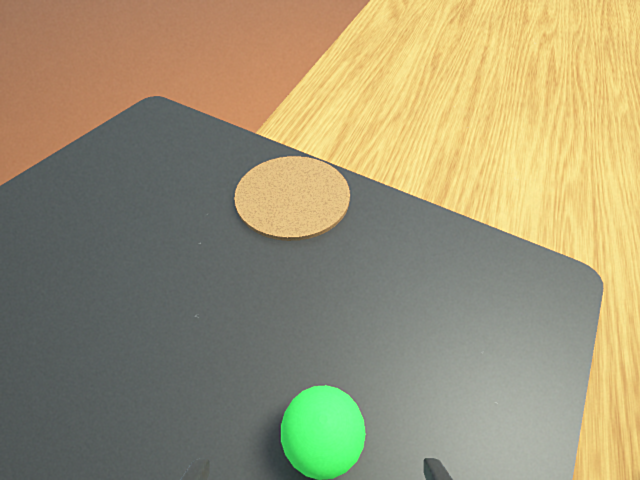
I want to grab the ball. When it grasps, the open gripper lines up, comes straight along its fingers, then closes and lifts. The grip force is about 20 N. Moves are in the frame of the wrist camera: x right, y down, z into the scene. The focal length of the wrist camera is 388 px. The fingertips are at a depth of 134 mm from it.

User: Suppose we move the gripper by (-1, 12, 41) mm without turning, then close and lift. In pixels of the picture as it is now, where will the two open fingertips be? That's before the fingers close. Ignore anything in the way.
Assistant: (233, 440) and (396, 439)

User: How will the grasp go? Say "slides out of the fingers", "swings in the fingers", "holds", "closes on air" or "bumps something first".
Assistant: holds
